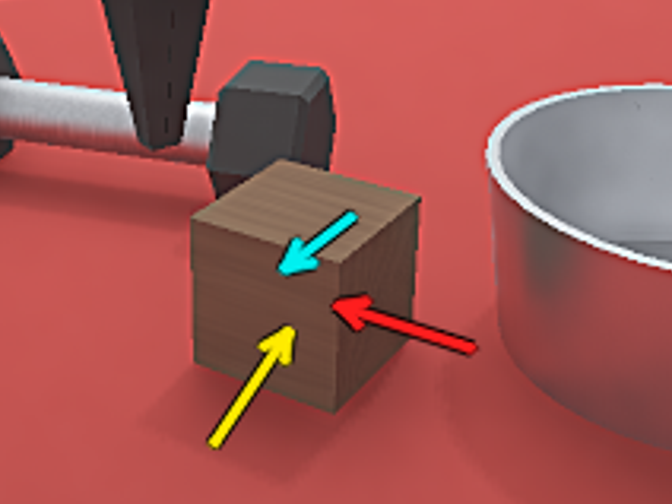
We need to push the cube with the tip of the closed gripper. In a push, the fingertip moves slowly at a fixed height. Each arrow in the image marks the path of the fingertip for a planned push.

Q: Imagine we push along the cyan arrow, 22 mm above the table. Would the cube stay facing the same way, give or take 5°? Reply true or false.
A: false
